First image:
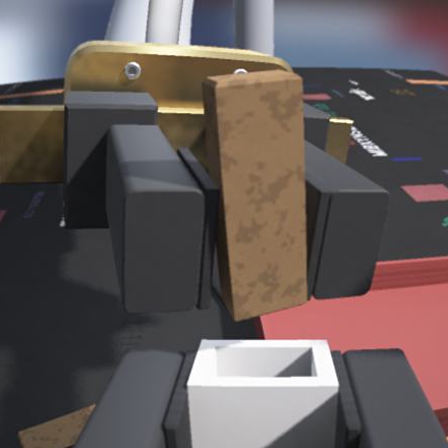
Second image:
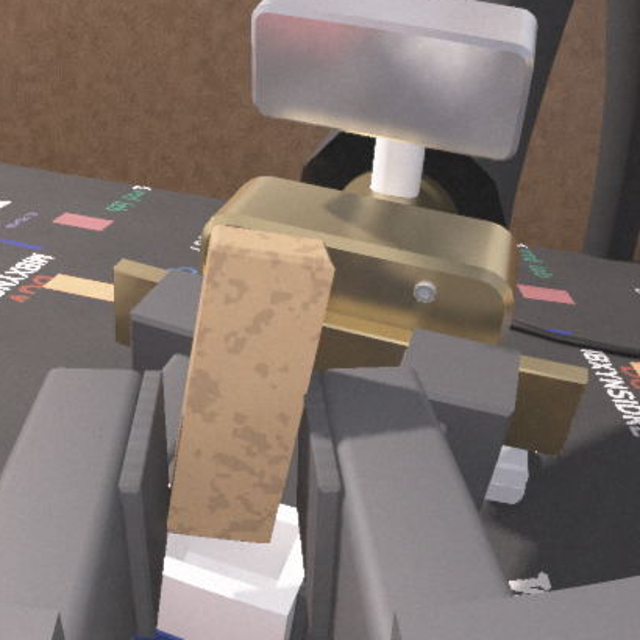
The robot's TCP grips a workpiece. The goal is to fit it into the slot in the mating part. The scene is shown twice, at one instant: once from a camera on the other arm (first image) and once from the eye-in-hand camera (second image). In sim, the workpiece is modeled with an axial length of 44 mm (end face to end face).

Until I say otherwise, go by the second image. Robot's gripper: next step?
Tilt the workpiece's tail end 7 deg to the left and 12 deg nearer to the camera, pivoting on its tip. Twist it 22 deg clockwise, as seen from its tail end. Move the workpiece 4.5 mm further from the camera. Then guide it straight in.

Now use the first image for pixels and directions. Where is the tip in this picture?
(263,303)

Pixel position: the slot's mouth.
(263,361)

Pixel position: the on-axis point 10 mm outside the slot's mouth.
(263,312)

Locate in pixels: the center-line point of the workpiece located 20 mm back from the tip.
(258,209)

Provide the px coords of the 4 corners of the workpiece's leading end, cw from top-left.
(226,302), (287,287), (302,304), (237,321)

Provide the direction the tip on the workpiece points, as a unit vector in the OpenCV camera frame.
[0.04, 0.92, 0.40]

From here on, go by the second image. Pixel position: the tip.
(217,522)

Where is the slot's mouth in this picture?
(228,539)

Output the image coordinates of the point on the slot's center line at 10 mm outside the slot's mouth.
(229,500)

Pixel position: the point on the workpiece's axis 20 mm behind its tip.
(239,409)

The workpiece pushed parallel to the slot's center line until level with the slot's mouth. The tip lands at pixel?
(216,561)

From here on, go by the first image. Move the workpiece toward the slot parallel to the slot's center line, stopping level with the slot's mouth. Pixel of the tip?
(263,350)

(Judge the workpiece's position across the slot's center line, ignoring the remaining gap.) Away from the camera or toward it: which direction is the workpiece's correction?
Toward the camera.

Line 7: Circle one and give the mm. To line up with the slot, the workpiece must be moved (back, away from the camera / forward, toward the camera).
Forward, toward the camera, 4.8 mm

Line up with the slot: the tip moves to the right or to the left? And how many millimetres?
left, 0.1 mm
